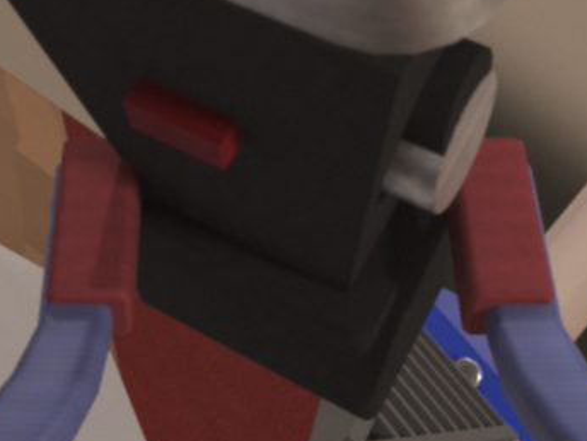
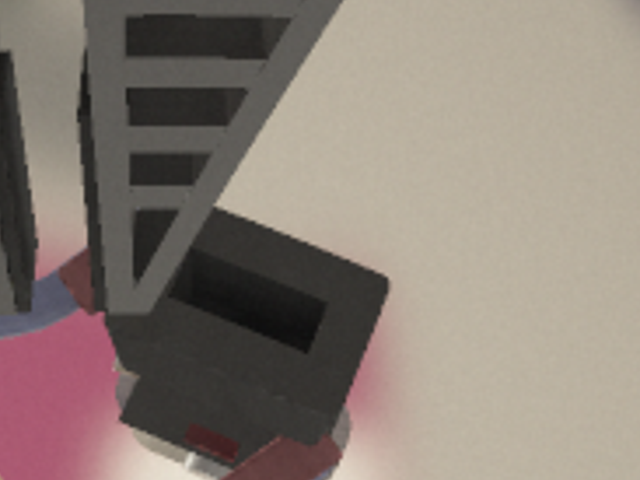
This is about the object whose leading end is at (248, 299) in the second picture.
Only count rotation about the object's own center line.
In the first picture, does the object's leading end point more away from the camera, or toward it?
away
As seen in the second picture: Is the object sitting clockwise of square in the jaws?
no
